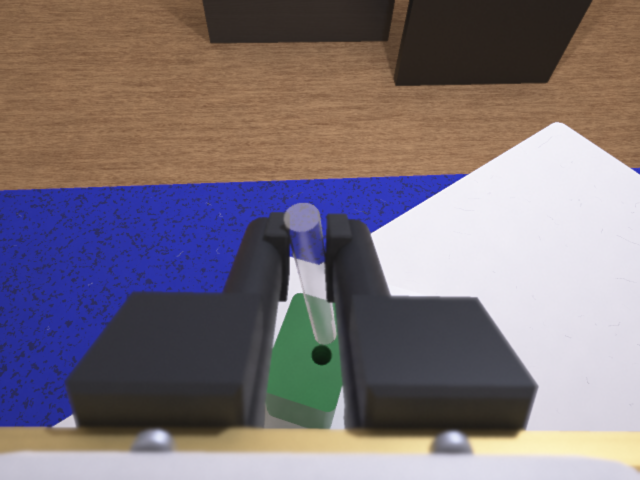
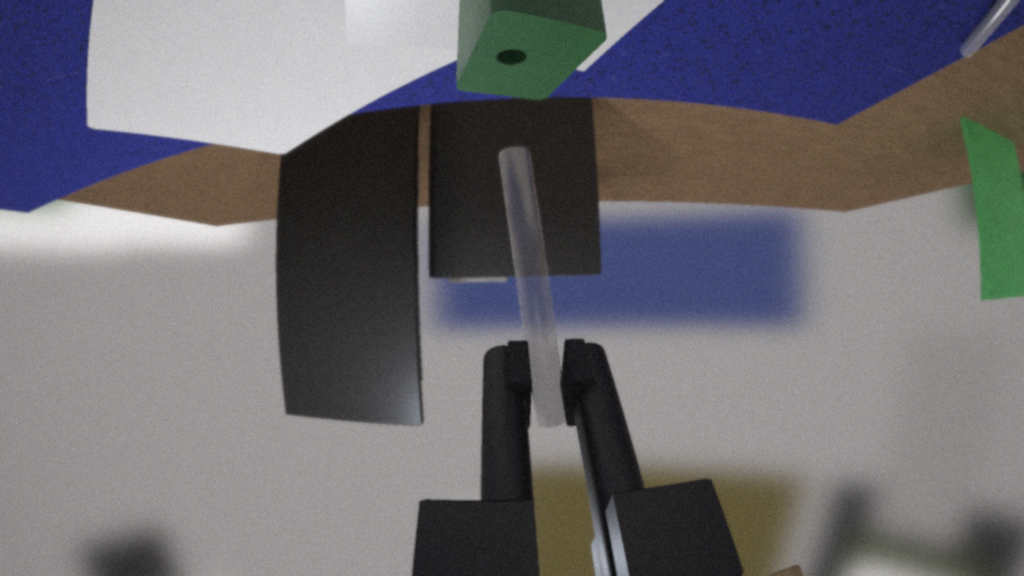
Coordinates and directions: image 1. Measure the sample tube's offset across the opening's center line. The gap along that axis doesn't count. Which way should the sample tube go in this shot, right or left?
It should go left.
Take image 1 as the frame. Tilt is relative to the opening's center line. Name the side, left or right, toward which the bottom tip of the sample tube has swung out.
right
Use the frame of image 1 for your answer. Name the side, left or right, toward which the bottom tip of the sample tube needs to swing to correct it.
left
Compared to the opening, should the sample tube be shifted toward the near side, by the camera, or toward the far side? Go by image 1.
Toward the far side, 3.7 mm.
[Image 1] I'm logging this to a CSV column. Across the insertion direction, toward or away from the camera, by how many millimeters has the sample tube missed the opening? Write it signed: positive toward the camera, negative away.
3.7
